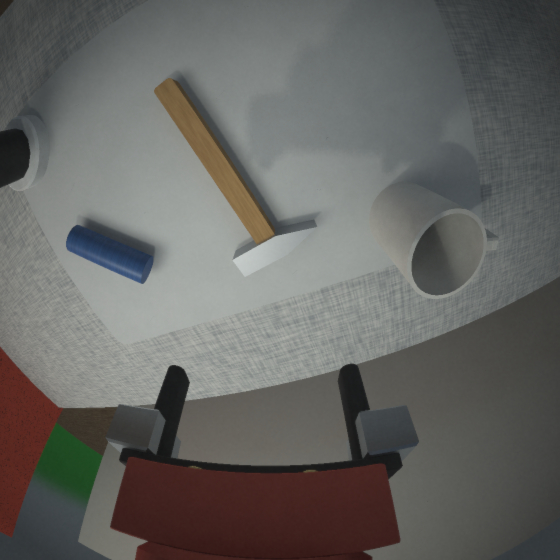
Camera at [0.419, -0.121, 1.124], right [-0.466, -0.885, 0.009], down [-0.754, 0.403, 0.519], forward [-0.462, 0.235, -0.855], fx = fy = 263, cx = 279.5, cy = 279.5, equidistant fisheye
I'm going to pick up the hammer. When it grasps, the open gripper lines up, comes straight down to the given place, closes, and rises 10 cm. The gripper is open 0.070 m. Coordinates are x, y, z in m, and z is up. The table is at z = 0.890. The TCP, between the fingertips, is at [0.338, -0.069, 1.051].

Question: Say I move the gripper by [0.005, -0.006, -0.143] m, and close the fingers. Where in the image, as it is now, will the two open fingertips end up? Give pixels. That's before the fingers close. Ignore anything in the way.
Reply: [233, 240] and [312, 238]

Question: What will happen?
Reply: It slips out of the fingers as they lift.

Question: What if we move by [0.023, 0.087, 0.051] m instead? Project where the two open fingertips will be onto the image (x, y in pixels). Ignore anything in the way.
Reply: [39, 444] and [140, 481]

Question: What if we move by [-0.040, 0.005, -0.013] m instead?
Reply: [230, 398] and [348, 395]

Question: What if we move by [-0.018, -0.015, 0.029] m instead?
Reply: [227, 444] and [393, 434]

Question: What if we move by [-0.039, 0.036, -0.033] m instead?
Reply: [197, 383] and [298, 384]

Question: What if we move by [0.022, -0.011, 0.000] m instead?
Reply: [172, 339] and [346, 337]

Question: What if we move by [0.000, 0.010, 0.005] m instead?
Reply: [169, 388] and [319, 391]

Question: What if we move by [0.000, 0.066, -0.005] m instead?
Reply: [116, 390] and [221, 401]

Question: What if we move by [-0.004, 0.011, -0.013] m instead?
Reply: [182, 367] and [316, 368]
